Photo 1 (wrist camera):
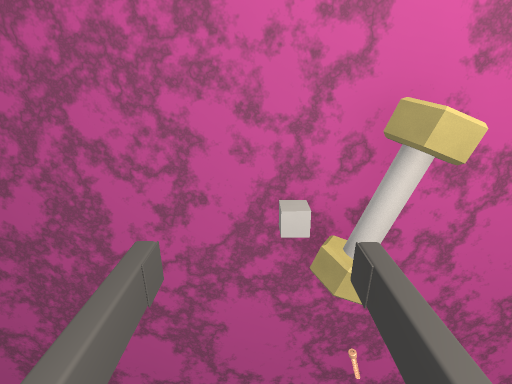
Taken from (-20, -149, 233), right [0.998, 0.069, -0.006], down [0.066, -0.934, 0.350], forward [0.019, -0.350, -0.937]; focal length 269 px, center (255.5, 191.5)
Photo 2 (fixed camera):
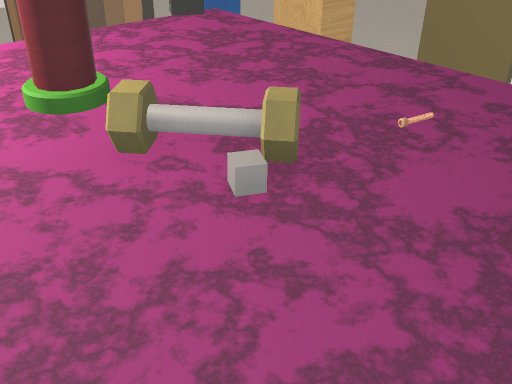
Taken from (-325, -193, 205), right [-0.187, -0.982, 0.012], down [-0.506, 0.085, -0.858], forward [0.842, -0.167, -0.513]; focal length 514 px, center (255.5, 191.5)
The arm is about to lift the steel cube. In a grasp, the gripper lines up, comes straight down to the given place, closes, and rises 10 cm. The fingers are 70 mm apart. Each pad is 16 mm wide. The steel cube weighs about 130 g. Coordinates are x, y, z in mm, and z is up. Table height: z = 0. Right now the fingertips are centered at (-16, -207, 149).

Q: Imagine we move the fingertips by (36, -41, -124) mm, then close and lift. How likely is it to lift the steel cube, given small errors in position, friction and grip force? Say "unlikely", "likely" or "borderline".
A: borderline

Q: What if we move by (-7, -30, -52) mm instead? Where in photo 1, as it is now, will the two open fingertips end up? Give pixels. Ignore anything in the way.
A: (181, 249) and (300, 250)

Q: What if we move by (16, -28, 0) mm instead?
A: (204, 321) and (377, 322)

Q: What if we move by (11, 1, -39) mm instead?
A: (210, 214) and (350, 214)
